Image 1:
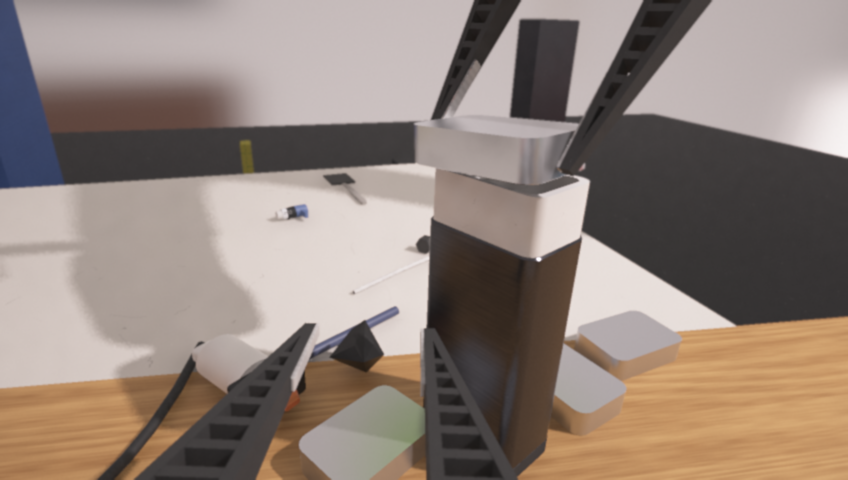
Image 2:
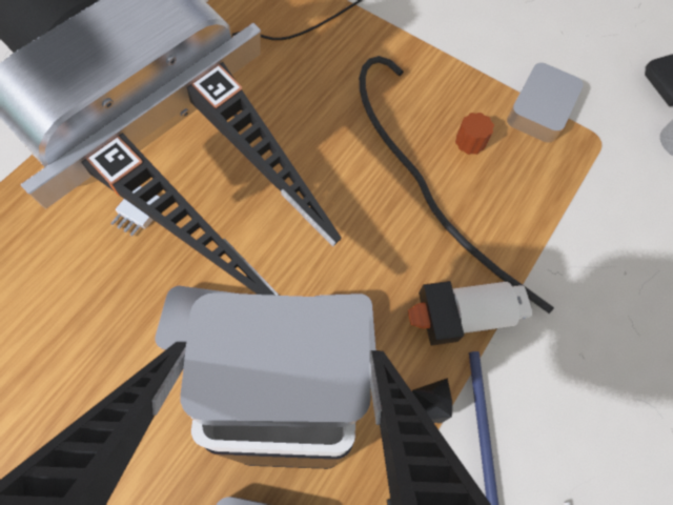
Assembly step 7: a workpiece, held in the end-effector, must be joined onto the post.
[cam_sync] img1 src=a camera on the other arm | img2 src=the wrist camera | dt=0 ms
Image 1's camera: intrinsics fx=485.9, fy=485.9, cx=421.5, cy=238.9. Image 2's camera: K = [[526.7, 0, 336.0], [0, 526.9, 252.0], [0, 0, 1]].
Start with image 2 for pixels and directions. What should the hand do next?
Tilt the workpiece's top 4° left, pivoting on its leading end. Shift the workpiece 8 mm down in the image. Then push it straight on.
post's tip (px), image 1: x=509, y=172
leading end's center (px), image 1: x=496, y=164
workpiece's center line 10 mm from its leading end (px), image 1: x=497, y=137
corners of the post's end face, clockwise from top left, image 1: x=429, y=165, x=486, y=153, x=594, y=180, x=540, y=199
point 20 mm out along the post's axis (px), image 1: x=515, y=119
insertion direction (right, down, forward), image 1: [-0.03, 0.91, 0.40]
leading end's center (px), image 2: x=278, y=365
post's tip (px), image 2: x=276, y=393
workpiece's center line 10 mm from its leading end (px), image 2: x=278, y=358
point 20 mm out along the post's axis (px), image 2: x=272, y=382
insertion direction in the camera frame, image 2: [-0.04, 0.40, 0.91]
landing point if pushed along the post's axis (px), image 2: x=279, y=368
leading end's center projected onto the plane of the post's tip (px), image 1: x=495, y=176

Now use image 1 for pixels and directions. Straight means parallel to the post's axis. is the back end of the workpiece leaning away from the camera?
yes
